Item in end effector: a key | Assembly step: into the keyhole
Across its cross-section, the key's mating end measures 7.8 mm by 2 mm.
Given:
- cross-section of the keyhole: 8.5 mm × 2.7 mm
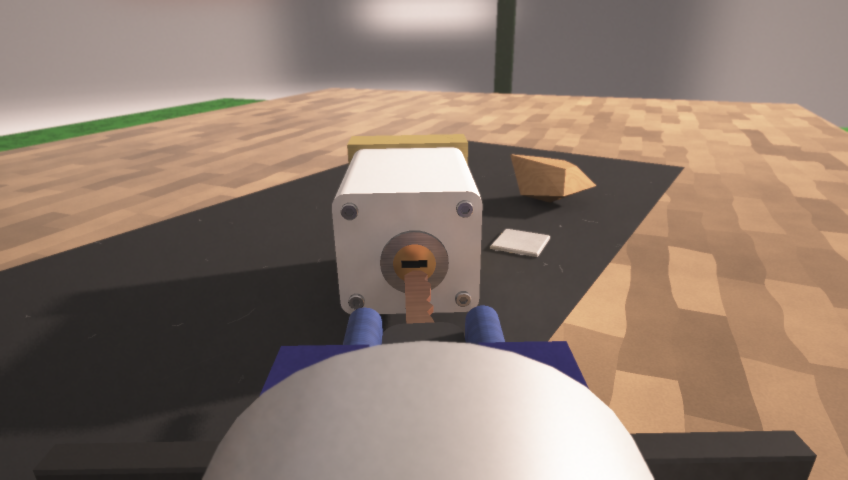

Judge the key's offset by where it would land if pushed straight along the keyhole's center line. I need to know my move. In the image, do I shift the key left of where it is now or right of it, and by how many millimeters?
Left of it, 0.7 mm
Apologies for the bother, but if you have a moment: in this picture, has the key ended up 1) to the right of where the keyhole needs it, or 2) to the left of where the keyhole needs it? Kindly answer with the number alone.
1
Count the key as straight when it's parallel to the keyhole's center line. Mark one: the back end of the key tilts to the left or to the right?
right
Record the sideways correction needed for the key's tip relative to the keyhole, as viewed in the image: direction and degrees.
Right, 2°
